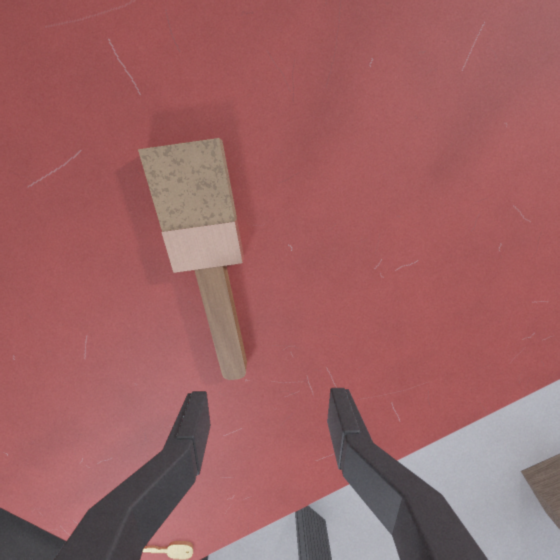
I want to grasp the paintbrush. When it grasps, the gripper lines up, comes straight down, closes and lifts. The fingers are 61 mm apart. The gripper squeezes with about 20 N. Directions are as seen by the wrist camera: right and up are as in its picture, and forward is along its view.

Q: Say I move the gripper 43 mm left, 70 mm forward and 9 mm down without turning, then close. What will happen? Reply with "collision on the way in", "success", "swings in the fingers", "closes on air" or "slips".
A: success

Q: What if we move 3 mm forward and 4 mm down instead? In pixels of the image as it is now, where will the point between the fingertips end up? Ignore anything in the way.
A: (269, 411)

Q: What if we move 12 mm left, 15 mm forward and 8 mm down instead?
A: (248, 408)

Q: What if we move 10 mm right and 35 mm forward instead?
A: (286, 381)

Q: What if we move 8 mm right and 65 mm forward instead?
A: (283, 367)

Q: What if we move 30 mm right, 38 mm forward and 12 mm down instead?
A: (317, 398)

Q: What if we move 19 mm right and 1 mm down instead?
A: (306, 409)

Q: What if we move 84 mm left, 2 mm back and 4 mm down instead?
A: (101, 418)

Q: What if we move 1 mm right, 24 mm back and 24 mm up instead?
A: (268, 377)
